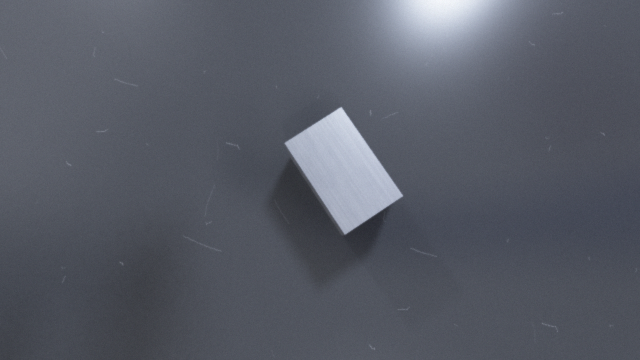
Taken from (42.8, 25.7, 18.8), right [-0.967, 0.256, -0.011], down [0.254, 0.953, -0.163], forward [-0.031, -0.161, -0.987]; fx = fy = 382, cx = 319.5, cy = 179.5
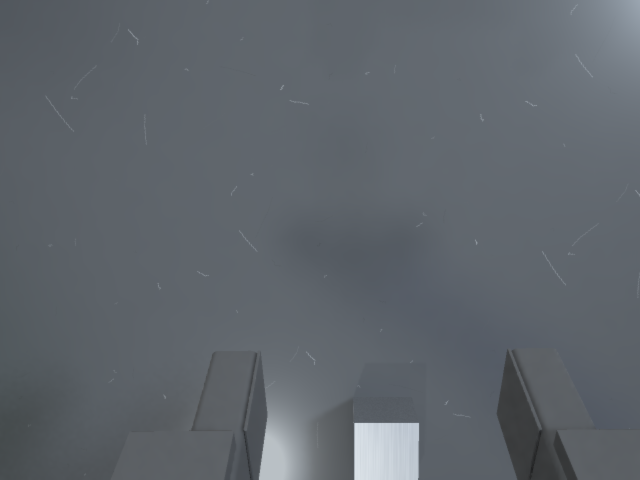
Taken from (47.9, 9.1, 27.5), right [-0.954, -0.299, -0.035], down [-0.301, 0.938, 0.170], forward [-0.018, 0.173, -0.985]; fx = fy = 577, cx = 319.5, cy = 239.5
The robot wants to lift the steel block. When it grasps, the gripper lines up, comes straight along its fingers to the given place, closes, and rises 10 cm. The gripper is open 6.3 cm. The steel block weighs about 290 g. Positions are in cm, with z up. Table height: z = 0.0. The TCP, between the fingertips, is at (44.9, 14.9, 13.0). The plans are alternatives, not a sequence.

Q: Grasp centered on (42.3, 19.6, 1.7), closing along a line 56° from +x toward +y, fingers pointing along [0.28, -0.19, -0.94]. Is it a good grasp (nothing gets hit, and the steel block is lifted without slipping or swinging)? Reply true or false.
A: false

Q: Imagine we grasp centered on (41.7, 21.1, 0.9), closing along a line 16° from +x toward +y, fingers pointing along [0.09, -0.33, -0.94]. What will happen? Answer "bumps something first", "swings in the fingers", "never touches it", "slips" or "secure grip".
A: secure grip

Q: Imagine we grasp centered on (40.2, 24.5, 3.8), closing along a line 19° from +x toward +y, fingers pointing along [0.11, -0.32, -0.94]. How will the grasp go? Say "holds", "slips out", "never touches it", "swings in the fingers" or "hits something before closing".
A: never touches it

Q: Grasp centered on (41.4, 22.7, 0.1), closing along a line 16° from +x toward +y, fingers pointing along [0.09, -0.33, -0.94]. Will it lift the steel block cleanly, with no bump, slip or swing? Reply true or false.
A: false

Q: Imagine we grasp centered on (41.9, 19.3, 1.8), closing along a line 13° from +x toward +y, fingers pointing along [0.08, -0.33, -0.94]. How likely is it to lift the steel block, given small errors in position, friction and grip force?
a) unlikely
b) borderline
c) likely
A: b

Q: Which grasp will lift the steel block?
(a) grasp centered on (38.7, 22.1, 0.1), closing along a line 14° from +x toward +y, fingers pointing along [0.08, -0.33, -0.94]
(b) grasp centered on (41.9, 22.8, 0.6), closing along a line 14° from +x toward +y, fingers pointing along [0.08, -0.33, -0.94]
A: (b)
